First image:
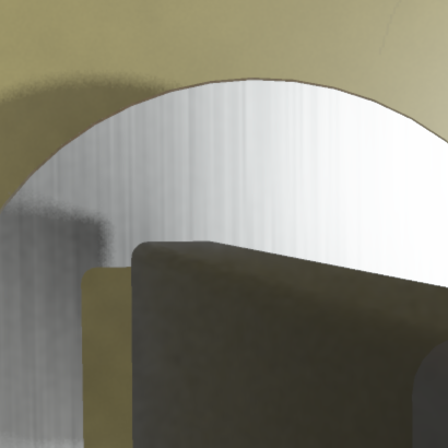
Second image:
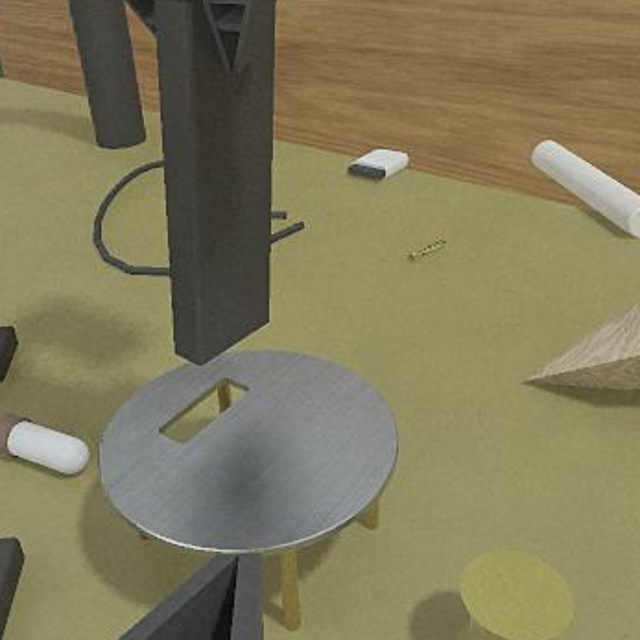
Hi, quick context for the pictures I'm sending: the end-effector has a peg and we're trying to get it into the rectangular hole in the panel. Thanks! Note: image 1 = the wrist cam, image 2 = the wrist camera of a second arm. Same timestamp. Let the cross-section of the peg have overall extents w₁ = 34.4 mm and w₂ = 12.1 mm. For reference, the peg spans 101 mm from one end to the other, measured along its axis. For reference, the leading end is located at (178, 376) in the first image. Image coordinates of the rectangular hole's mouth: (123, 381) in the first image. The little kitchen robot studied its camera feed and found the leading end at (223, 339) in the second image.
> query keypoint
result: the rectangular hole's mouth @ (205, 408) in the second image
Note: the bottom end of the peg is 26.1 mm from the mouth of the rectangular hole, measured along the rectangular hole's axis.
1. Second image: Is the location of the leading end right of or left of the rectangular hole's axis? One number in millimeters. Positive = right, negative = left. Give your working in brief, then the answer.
Leading end at (223, 339), rectangular hole at (205, 408)
Gap along the axis ≈ 26.1 mm
Pushed straight in, it lands at (231, 404)
Its miss has a component of 26.5 px right
Scale that way ≈ 3.0 px/mm
Offset = 26.5 / 3.0 = 8.8 mm
Final answer: 8.8
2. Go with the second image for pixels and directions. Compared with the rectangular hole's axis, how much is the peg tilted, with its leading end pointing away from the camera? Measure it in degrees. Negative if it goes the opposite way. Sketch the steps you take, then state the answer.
If it were straight, the peg would be seen about 57° from end-on
It's seen about 58° from end-on
Its rear end leans 58 - 57 = 1° farther from the camera, so its leading end points closer to the camera
Final answer: -1
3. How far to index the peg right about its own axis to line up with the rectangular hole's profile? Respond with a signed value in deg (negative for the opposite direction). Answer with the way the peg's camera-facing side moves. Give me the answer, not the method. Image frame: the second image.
1
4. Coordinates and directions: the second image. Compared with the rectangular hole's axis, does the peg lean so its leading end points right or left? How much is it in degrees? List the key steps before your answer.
Leading end at (223, 339)
50 mm back along its center line: (221, 188)
If it were straight, that would be at (205, 189)
The difference has a component of 15.2 px right
At about 3.57 px/mm, that's 15.2 / 3.57 = 4.3 mm
Its rear end leans asin(4.3 / 50) = 5° that way, so its leading end points left
Final answer: Left, 5 degrees
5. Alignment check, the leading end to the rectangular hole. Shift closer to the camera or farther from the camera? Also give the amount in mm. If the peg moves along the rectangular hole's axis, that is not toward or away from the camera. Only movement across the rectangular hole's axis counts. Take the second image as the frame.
Closer, 0.5 mm
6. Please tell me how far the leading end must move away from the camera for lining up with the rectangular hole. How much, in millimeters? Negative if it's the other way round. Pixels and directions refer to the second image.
-0.5
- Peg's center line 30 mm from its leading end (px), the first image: (222, 424)
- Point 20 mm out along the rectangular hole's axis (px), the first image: (130, 416)
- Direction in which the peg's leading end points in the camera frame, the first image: [-0.03, 0.01, 1.00]
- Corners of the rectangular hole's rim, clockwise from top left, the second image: (155, 431), (224, 376), (252, 387), (183, 445)
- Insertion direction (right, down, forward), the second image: [0.07, 0.85, 0.52]
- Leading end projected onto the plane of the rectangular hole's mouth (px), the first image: (162, 337)
